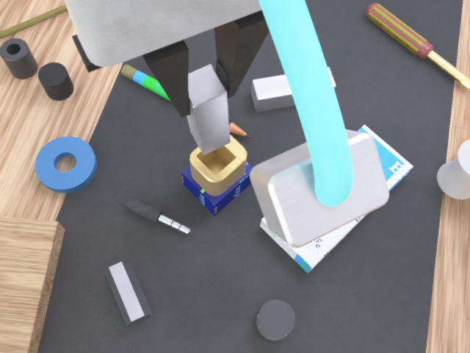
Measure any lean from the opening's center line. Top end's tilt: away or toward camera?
toward
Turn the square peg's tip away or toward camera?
toward
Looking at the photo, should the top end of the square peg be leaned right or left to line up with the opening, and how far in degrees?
Right, 3°
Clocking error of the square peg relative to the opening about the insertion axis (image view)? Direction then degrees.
CW 17 deg
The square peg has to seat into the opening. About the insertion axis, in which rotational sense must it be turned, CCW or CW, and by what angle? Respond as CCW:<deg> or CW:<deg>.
CCW:17
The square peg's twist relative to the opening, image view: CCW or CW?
CW
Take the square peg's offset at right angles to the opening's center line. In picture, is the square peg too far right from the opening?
No
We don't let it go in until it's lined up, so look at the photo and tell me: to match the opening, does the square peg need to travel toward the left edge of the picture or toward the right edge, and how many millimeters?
Toward the right edge, 4.3 mm
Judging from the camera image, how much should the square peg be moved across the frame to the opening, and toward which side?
4.3 mm toward the right
